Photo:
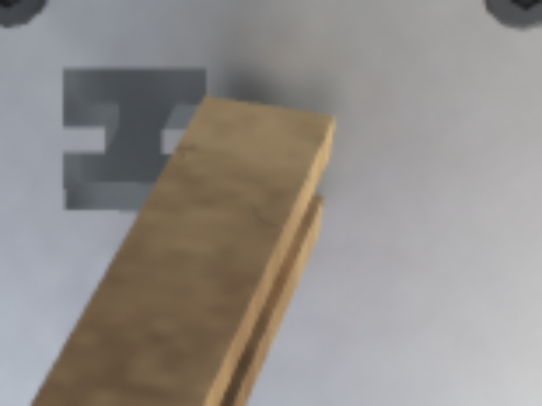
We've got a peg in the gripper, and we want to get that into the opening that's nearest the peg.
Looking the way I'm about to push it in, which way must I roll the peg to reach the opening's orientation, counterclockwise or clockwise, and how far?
Counterclockwise, 6°.
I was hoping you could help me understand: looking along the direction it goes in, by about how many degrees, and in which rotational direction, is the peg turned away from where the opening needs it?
6° clockwise
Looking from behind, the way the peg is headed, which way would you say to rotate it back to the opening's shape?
Counterclockwise.
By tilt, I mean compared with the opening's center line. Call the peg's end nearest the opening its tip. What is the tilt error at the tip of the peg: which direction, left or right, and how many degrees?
Right, 3°
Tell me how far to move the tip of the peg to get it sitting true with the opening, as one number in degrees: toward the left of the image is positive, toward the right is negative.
3°
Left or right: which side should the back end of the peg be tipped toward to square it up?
Right
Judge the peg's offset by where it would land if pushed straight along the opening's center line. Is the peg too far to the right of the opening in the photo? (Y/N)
Y
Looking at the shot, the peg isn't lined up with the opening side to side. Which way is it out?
Right
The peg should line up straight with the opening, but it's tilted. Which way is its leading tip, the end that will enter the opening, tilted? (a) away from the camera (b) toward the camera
b
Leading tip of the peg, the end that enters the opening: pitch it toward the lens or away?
Away
